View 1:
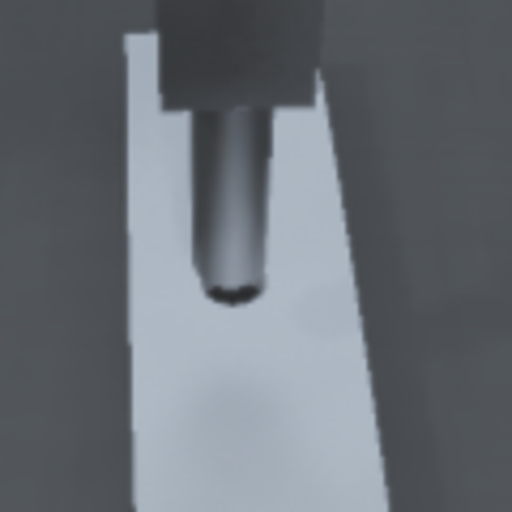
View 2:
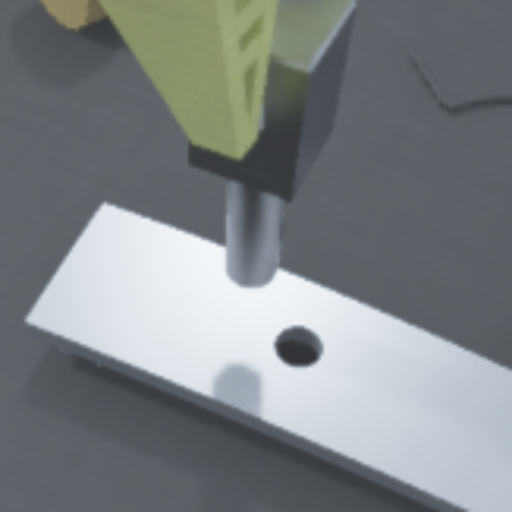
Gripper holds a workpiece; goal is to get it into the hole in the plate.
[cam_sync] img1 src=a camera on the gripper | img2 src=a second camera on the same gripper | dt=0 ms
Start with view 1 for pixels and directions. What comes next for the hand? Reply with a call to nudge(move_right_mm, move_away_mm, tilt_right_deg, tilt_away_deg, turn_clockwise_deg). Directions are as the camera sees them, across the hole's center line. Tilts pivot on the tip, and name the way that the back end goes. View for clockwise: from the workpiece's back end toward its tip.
nudge(0.6, 11.9, -2, 0, 0)
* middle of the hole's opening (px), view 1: (233, 280)
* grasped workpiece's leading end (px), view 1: (229, 259)
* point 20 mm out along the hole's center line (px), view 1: (231, 182)
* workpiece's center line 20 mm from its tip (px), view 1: (231, 146)
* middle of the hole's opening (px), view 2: (298, 346)
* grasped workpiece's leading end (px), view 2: (251, 267)
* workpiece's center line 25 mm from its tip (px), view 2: (259, 179)
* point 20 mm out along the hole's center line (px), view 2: (311, 288)
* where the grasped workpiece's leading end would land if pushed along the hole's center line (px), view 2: (245, 319)
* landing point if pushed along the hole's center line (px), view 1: (231, 344)
